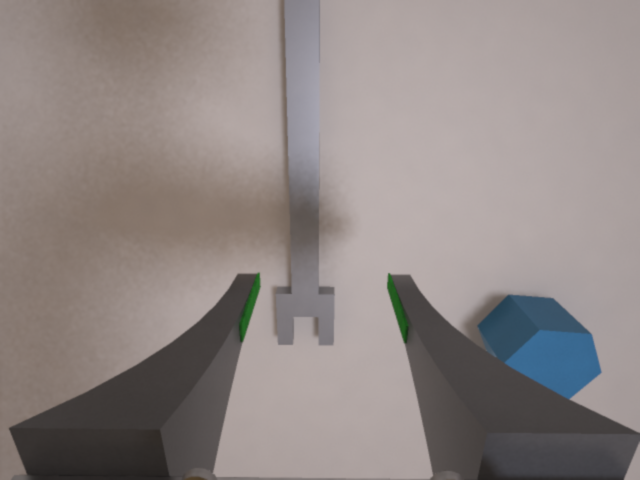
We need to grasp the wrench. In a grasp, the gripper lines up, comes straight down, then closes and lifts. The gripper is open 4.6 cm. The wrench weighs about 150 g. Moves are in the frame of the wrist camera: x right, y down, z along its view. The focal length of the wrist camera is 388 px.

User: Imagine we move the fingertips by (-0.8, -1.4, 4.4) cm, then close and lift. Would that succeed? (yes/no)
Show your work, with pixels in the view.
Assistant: Open fingertips: (257, 240) and (354, 240)
Their height above the table: 0.5 cm
Way in: clear.
The fingers overlap it by 0.3 cm from their tips.
Width at the pads: 1.2 cm
Once gripped, the pads press on it head-on.
Weight: about 150 g
Center of mass: (304, 210), 1.5 cm horizontally from the middle of where it's gripped
The pads can hold that.
Answer: yes

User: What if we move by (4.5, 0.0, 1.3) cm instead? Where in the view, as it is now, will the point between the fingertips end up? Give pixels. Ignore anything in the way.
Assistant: (436, 276)
